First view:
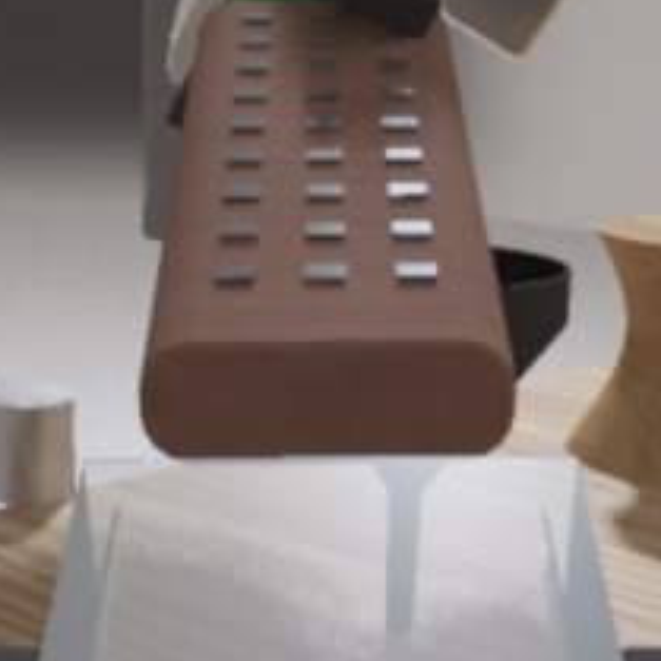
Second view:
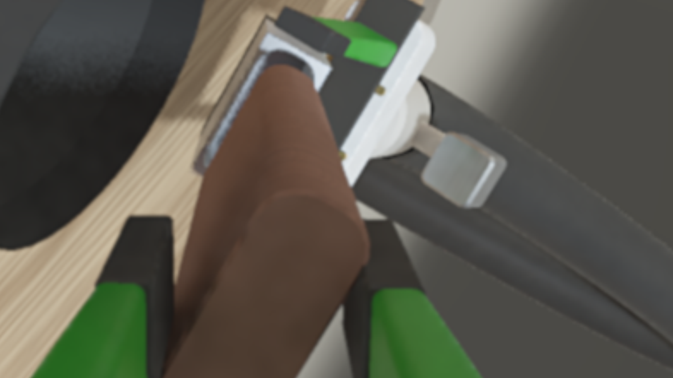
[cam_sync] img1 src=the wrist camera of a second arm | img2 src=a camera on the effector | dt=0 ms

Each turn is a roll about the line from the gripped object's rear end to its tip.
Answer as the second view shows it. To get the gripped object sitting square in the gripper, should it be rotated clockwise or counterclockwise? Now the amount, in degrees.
counterclockwise, 29°
